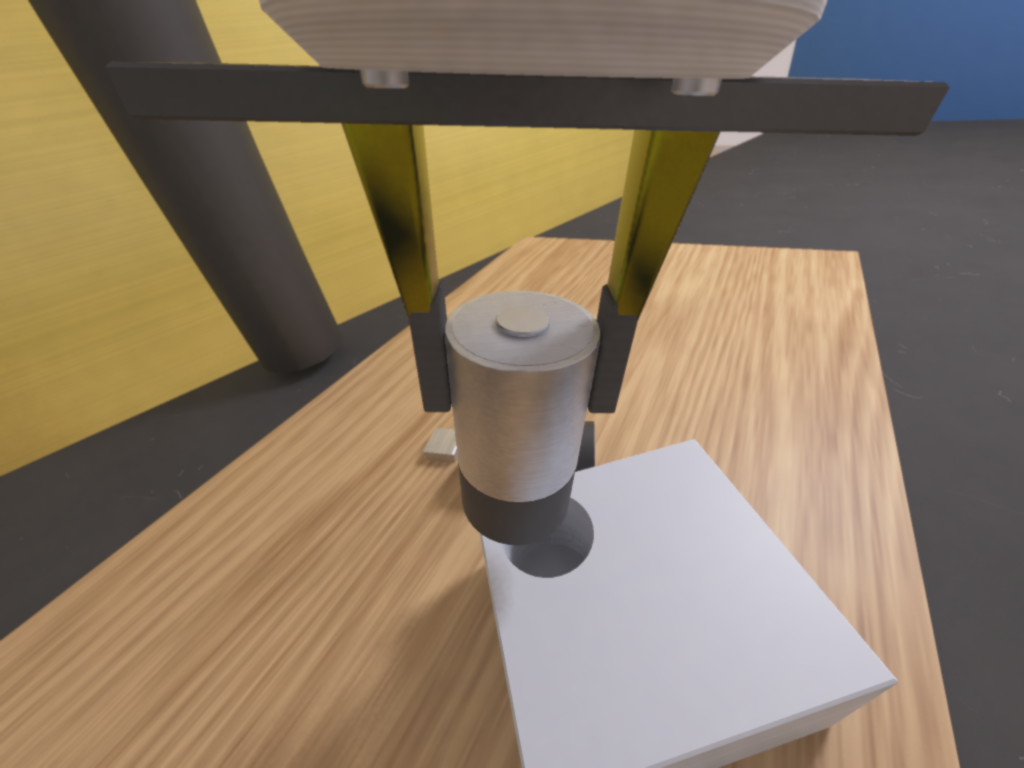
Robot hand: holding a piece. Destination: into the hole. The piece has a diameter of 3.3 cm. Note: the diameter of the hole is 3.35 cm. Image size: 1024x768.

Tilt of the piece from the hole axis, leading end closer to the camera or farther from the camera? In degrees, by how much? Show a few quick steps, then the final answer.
If it were straight, the piece would be seen about 36° from end-on
It's seen about 35° from end-on
Its back end leans 36 - 35 = 1° closer to the camera, so its leading end points farther from the camera
Final answer: 1° farther
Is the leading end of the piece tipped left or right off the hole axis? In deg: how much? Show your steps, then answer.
Leading end at [515, 495]
50 mm back along its center line: [520, 365]
If it were straight, that would be at [486, 366]
The difference has a component of 34.0 px right
At about 4.34 px/mm, that's 34.0 / 4.34 = 7.8 mm
Its back end leans asin(7.8 / 50) = 9° that way, so its leading end points left
Final answer: 9° left
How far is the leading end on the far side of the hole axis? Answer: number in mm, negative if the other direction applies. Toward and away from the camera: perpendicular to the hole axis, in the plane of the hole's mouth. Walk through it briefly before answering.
Leading end at [515, 495], hole at [546, 530]
Gap along the axis ≈ 28.0 mm
Pushed straight in, it lands at [526, 543]
Its miss has a component of 7.9 px closer to the camera
Scale that way ≈ 2.6 px/mm
Offset = 7.9 / 2.6 = 3.0 mm
Final answer: -3.0
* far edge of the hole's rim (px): [538, 492]
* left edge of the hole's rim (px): [500, 539]
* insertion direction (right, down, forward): [0.14, 0.77, 0.62]
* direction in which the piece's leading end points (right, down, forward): [-0.02, 0.78, 0.63]
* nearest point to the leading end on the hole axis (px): [539, 482]
